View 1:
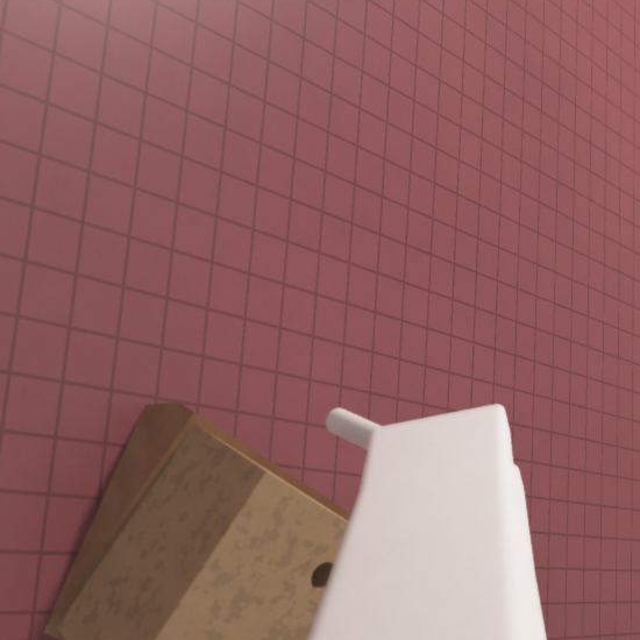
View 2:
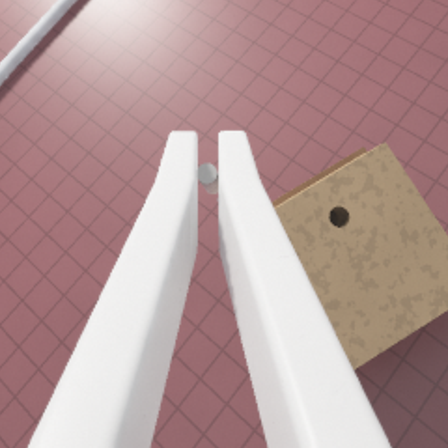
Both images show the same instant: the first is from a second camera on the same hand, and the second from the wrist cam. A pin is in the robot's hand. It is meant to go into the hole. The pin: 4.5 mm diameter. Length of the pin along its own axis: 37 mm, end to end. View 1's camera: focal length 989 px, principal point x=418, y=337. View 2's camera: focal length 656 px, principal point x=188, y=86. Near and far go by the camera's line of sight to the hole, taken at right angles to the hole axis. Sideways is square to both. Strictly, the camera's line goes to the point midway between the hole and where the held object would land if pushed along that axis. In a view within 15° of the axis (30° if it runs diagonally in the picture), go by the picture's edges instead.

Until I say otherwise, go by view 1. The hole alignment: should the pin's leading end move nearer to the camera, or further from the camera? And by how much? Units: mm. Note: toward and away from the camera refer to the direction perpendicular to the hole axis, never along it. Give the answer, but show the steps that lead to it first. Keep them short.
Tip at x=336, y=420, hole at x=323, y=576
Gap along the axis ≈ 11.3 mm
Pushed straight in, it lands at x=303, y=403
Its miss has a component of 111.2 px nearer to the camera
Scale that way ≈ 4.07 px/mm
Offset = 111.2 / 4.07 = 27.3 mm
So: further, 27.3 mm

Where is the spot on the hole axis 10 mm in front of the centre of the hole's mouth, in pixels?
x=352, y=597

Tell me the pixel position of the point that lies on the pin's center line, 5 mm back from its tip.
x=352, y=427

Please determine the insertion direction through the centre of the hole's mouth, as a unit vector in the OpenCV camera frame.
[-0.61, -0.22, 0.76]

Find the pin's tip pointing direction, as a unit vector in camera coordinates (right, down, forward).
[-0.60, -0.18, 0.78]

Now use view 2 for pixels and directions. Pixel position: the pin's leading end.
x=213, y=185

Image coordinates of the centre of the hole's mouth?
x=339, y=216

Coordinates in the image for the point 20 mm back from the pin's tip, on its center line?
x=210, y=179

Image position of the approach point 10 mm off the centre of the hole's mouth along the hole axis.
x=346, y=215

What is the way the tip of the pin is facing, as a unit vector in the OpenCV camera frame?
[0.07, 0.22, 0.97]

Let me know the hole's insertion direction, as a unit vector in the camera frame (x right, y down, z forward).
[0.03, 0.22, 0.97]

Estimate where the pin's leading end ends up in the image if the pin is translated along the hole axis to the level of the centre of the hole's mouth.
x=212, y=188

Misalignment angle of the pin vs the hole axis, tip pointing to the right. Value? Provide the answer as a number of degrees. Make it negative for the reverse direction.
3

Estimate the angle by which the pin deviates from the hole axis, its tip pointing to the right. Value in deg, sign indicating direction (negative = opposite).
3
